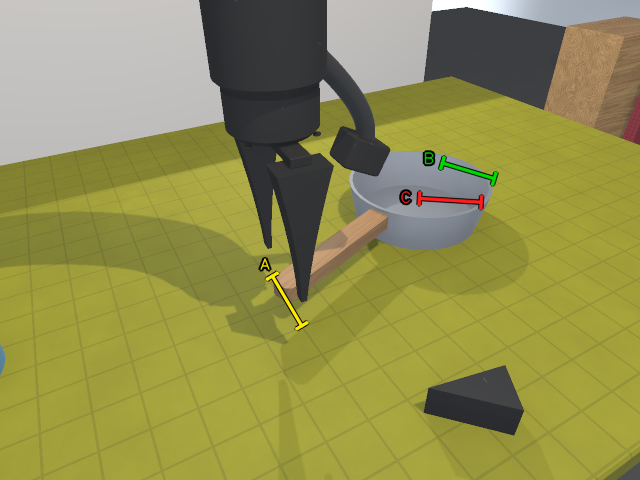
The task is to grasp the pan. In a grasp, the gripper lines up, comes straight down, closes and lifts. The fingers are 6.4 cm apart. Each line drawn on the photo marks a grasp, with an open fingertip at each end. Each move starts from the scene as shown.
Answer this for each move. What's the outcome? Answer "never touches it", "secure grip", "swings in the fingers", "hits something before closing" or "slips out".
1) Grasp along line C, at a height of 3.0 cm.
hits something before closing
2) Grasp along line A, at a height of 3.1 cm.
slips out
